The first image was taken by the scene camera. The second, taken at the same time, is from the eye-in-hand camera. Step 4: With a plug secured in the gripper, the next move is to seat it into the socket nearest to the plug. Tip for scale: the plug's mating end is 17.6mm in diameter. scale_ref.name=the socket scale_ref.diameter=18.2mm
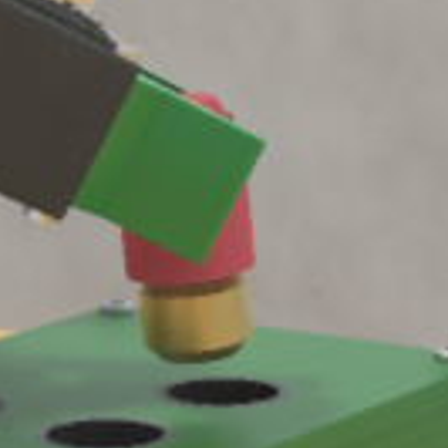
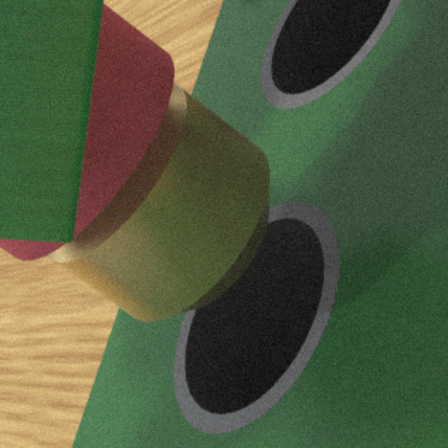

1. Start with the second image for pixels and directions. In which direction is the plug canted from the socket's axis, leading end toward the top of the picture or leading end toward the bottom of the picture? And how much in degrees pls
down, 6 degrees

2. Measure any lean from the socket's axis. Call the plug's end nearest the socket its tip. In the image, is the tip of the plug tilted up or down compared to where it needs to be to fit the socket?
down

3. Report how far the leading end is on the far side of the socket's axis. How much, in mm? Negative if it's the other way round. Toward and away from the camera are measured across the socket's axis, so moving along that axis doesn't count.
-1.3

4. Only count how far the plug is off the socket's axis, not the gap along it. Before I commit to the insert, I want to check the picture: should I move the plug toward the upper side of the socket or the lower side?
Move it toward the lower side in the picture.
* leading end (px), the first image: [200, 353]
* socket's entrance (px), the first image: [223, 392]
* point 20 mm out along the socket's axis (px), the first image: [222, 269]
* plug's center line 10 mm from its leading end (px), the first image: [193, 293]
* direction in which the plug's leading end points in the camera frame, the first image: [0.12, 0.95, 0.28]
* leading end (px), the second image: [215, 245]
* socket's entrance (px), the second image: [250, 312]
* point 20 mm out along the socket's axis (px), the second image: [55, 202]
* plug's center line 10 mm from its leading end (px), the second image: [124, 179]
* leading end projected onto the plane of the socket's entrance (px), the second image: [276, 281]
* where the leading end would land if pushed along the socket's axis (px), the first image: [200, 393]

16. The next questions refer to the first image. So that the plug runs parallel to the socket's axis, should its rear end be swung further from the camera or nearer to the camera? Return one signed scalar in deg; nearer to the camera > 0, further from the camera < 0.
-2
